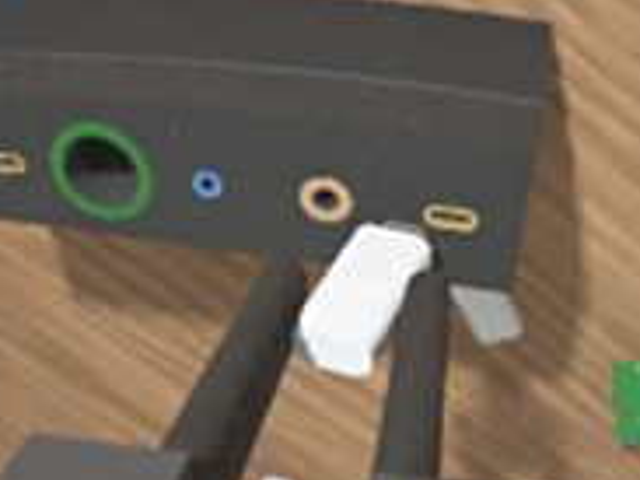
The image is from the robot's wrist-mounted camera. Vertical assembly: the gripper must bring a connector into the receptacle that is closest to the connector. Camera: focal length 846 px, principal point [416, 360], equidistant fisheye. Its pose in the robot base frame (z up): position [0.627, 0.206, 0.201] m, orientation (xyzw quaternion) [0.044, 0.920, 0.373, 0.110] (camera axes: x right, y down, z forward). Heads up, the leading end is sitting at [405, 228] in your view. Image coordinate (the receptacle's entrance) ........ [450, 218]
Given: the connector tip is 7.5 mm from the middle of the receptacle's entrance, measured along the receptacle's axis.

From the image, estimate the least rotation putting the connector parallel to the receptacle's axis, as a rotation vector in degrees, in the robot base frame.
[-5, -7, 0]
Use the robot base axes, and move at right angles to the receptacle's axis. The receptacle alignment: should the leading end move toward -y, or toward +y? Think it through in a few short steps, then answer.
Move to the right ≈ 8.0 mm, along [-0.93, 0.37, 0.00]
Move away from the viewer ≈ 0.1 mm, along [0.37, 0.93, 0.00]
y: 8.0 × 0.37 + 0.1 × 0.93 = 3.1 mm
=> +y
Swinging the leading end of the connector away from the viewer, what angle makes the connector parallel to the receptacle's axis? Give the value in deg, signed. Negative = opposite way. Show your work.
Leading end at [405, 228]
30 mm back along its center line: [348, 321]
If it were straight, that would be at [372, 335]
The difference has a component of 5.7 px toward the viewer
At about 4.35 px/mm, that's 5.7 / 4.35 = 1.3 mm
Its rear end leans asin(1.3 / 30) = 2° that way, so its leading end points away from the viewer
=> -2
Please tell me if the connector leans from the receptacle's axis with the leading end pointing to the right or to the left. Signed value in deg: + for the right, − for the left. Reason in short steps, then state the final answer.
Leading end at [405, 228]
30 mm back along its center line: [348, 321]
If it were straight, that would be at [372, 335]
The difference has a component of 26.7 px to the left
At about 6.09 px/mm, that's 26.7 / 6.09 = 4.4 mm
Its rear end leans asin(4.4 / 30) = 8° that way, so its leading end points to the right
=> 8
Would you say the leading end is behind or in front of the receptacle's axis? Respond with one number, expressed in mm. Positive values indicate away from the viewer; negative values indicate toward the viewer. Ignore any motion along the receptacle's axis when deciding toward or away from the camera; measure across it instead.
-0.1
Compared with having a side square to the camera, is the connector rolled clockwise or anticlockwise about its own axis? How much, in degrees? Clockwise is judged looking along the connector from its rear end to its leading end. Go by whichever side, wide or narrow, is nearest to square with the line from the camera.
23° anticlockwise
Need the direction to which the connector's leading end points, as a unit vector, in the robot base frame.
[-0.12, 0.09, -0.99]
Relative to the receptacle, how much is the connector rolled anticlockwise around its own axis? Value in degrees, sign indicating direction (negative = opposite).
0
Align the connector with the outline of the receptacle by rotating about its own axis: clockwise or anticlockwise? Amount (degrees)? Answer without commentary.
0°
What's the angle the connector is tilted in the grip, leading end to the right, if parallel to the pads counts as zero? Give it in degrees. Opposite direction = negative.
13
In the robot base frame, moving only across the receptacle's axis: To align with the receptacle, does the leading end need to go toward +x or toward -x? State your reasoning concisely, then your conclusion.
Move to the right ≈ 8.0 mm, along [-0.93, 0.37, 0.00]
Move away from the viewer ≈ 0.1 mm, along [0.37, 0.93, 0.00]
x: 8.0 × -0.93 + 0.1 × 0.37 = -7.4 mm
=> -x
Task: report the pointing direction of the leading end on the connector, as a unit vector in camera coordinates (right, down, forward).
[0.30, -0.62, 0.72]
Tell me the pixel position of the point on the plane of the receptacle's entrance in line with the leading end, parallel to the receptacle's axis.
[412, 206]
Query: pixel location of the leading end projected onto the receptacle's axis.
[445, 240]
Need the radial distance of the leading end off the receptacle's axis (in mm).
8.0
